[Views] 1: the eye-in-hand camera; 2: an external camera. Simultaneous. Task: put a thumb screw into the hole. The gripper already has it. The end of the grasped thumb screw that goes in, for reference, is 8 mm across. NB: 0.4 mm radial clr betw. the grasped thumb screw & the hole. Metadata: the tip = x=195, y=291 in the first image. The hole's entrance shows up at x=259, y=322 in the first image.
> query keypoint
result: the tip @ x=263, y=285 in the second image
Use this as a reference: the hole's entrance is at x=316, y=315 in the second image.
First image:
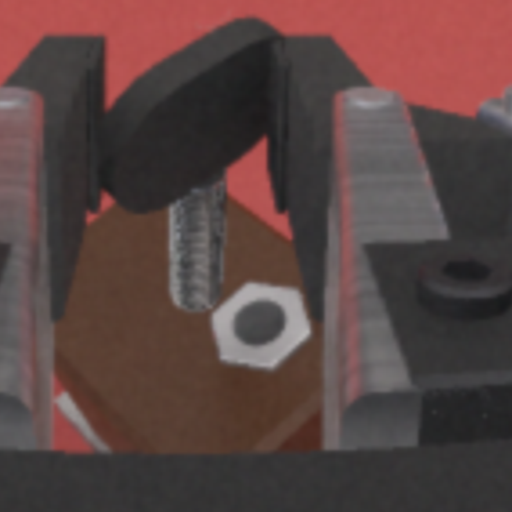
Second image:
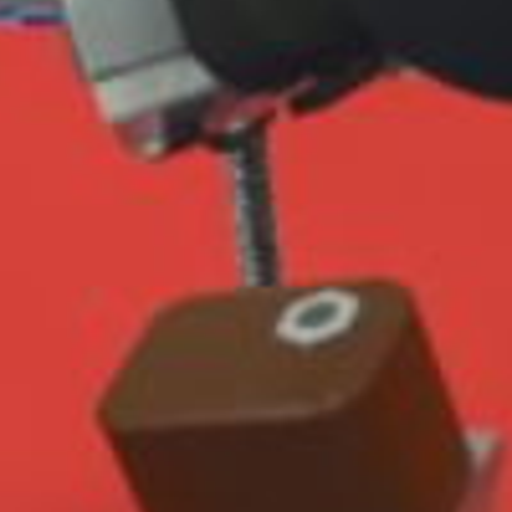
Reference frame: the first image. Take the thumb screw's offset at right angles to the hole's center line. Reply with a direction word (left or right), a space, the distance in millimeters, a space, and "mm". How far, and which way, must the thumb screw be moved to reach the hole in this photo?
right 7.3 mm
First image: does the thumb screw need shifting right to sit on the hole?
yes
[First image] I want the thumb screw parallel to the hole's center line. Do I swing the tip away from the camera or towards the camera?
Towards
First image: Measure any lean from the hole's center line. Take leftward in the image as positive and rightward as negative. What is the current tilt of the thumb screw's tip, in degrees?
13°
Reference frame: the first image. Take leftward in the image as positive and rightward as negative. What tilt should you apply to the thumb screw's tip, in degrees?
-13°
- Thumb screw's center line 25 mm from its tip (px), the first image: x=197, y=189
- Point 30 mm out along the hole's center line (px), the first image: x=217, y=207
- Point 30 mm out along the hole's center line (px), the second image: x=262, y=181
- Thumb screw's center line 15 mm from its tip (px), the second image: x=254, y=211
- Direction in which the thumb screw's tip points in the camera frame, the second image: [0.13, 0.86, 0.49]
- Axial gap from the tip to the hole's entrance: 11.5 mm
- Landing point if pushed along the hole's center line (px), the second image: x=283, y=335
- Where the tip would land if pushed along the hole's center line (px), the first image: x=212, y=330
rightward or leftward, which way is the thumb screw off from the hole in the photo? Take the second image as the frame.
leftward
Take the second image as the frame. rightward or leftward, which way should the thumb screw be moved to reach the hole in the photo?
rightward
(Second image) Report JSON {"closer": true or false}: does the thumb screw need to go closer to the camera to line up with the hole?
{"closer": false}
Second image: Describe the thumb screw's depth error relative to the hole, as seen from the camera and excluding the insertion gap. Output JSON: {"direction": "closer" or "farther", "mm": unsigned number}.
{"direction": "closer", "mm": 2.6}
